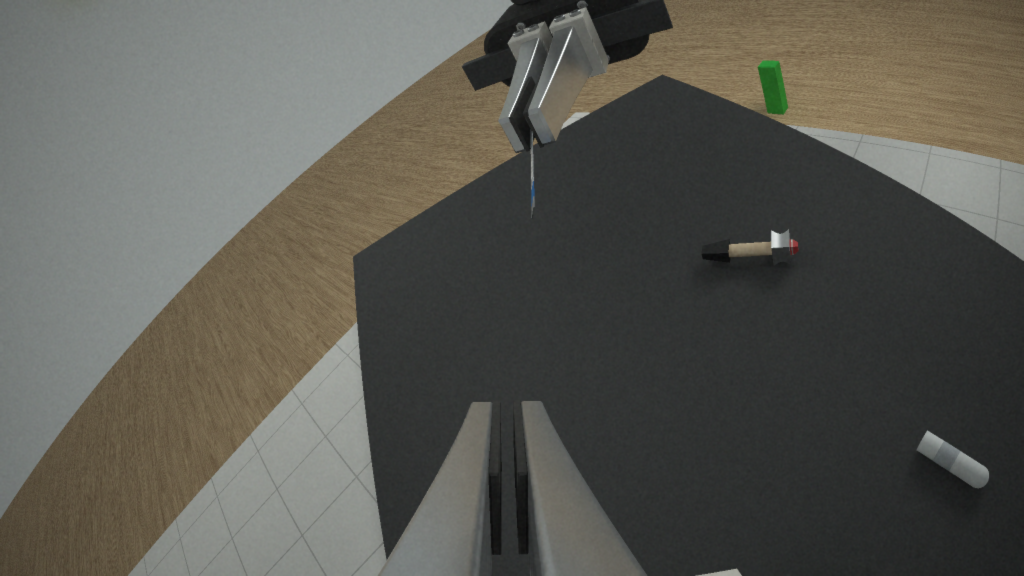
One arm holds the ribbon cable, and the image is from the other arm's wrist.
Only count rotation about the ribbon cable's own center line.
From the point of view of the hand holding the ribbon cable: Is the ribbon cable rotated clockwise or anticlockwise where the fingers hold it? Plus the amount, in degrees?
30.5° anticlockwise
